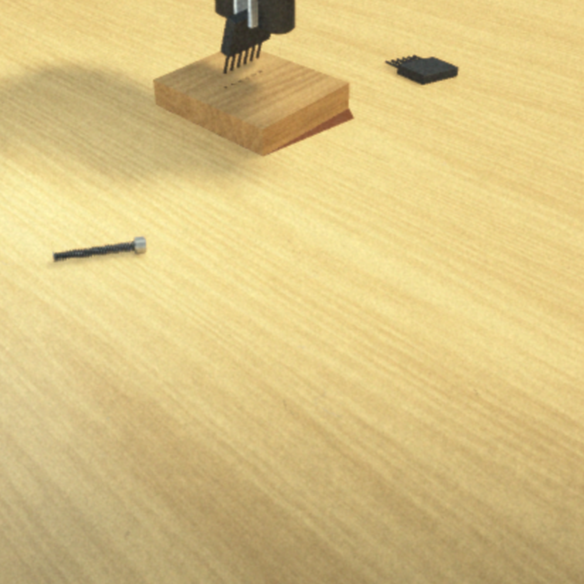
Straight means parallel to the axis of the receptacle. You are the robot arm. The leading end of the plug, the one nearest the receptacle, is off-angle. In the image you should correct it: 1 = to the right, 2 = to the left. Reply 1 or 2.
1

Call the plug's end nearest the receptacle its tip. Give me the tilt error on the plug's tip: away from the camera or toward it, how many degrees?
Away from the camera, 13°

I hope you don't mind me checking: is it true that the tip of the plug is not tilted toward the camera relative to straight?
Yes

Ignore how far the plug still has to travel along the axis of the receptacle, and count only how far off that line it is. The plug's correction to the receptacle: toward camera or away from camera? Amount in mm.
Toward camera, 9.4 mm.

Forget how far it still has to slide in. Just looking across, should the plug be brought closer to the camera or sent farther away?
closer
